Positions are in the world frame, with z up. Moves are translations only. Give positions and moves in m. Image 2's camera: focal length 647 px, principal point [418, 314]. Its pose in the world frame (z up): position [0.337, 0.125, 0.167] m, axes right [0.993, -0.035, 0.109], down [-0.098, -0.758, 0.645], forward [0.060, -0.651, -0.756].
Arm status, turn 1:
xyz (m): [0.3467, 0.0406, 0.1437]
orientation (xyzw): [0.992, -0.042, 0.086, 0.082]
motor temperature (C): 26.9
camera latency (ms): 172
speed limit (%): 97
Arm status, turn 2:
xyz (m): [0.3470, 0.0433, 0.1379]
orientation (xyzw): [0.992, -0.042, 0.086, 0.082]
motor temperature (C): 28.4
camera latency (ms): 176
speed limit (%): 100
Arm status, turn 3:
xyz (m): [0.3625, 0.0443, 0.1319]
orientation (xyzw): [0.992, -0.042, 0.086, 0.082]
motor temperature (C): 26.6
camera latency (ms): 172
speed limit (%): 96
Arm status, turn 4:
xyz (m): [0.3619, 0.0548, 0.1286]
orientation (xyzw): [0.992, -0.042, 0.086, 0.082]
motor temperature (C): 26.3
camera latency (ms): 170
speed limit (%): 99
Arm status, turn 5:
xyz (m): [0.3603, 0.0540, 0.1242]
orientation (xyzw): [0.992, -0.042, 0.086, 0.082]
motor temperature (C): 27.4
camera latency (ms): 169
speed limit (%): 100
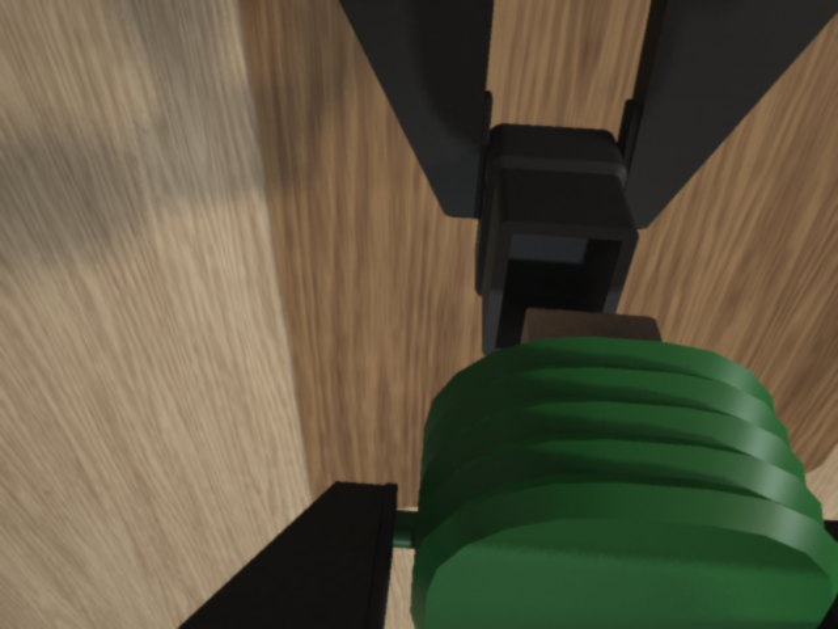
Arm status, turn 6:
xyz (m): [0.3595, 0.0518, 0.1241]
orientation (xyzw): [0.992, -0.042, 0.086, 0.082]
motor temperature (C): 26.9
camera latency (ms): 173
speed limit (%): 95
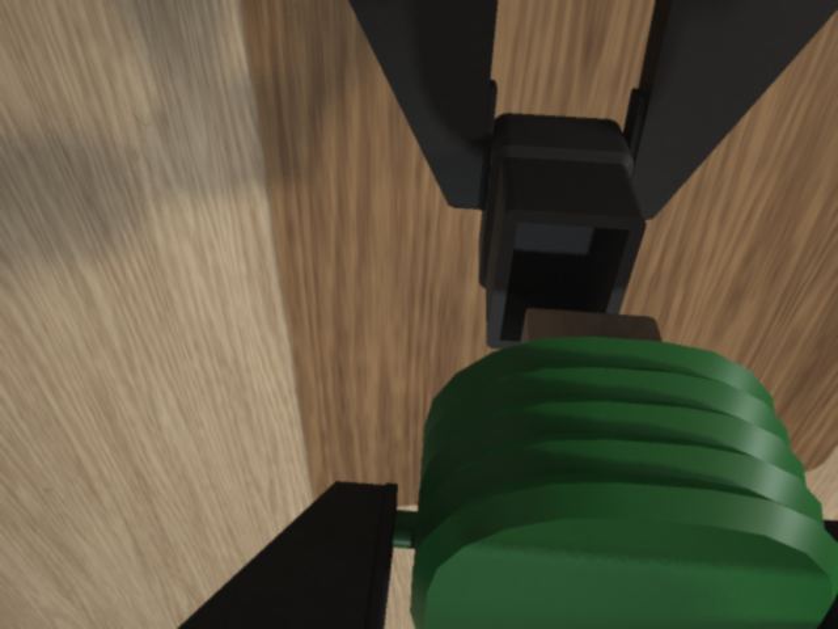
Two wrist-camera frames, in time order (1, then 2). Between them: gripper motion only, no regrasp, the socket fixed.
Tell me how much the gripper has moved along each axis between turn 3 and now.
[-0.0030, 0.0075, -0.0078]
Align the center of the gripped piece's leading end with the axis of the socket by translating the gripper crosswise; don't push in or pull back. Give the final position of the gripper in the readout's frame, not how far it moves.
[0.3595, 0.0519, 0.1241]
